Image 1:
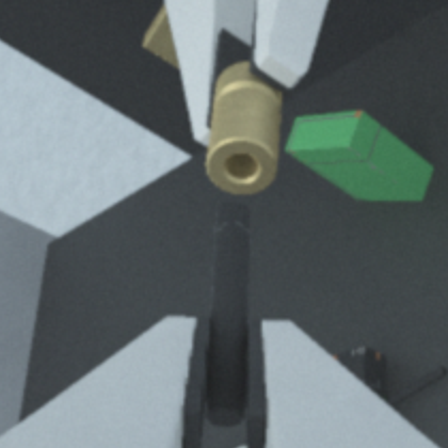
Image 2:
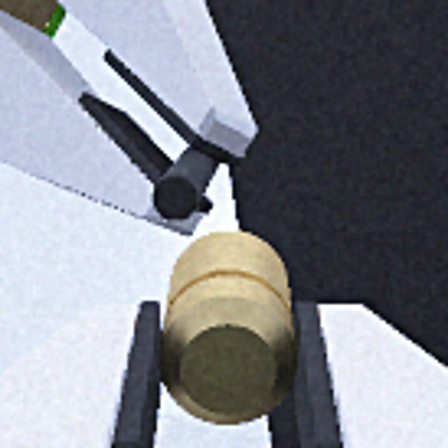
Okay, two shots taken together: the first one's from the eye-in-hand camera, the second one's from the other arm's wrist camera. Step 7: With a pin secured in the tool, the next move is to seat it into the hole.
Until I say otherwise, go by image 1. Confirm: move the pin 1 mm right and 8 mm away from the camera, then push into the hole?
No. Tilt the pin's tail end 2° left and 6° toward the camera, pivoting on its tip. Then make that move, and push it straight in.
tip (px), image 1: [233, 212]
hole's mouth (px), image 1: [241, 168]
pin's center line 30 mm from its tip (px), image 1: [226, 376]
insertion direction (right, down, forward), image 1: [0.08, -0.84, 0.53]
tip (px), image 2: [174, 198]
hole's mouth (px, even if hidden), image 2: [228, 286]
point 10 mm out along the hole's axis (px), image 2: [228, 259]
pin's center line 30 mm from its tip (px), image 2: [197, 164]
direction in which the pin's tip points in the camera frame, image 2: [-0.08, 0.36, -0.93]
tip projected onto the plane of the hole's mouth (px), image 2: [167, 245]
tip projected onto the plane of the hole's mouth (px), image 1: [241, 131]
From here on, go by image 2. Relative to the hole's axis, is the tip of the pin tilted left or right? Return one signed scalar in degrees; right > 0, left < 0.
-4
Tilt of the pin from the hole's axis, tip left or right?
left
